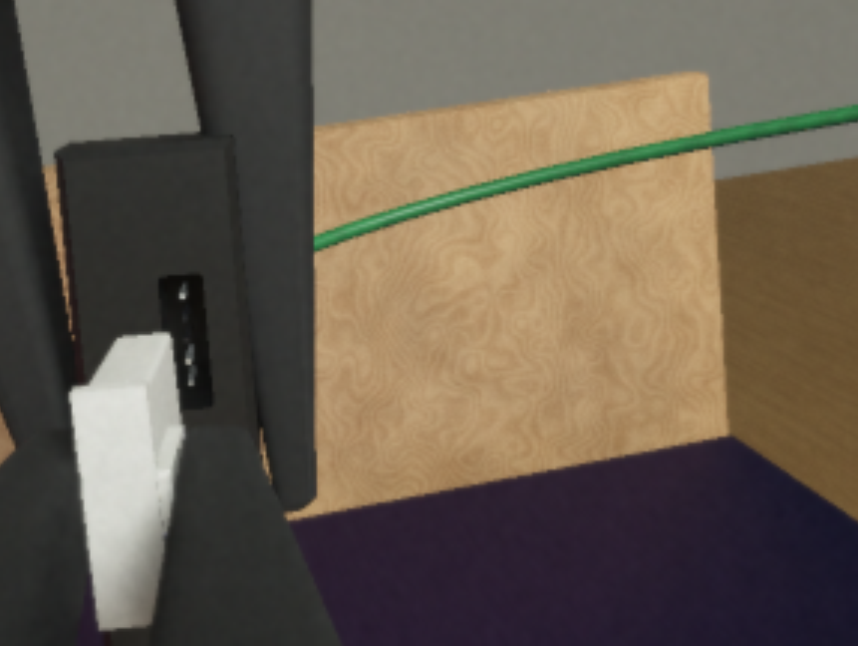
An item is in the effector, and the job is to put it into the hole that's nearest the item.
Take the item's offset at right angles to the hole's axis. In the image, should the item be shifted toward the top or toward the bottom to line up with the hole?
Toward the bottom
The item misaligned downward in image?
No
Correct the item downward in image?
Yes
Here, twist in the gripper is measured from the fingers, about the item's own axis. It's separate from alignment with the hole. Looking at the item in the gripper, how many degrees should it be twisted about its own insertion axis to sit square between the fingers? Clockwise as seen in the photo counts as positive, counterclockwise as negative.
5.0°
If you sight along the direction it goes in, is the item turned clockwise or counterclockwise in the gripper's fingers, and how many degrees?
Counterclockwise, 5.0 degrees
